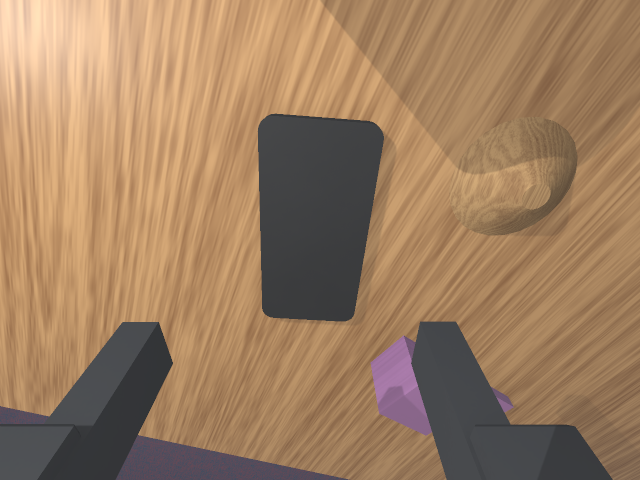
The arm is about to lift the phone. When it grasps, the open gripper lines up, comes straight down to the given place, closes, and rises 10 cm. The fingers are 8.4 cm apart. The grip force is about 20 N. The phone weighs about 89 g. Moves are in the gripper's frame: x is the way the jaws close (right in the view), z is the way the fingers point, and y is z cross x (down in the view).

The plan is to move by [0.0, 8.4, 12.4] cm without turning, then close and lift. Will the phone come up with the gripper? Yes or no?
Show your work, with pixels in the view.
Open fingertips: [257, 297] and [359, 297]
Their height above the table: 0.3 cm
Way in: clear.
The fingers overlap it by 0.7 cm from their tips.
Width at the pads: 7.6 cm
Once gripped, the pads press on it head-on.
Weight: about 89 g
Center of mass: [314, 234], 6.0 cm horizontally from the middle of where it's gripped
The pads can hold that.
Answer: Yes

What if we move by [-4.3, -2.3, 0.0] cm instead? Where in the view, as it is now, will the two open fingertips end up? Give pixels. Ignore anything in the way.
[7, 289] and [284, 289]

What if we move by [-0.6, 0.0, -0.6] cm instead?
[139, 357] and [400, 357]
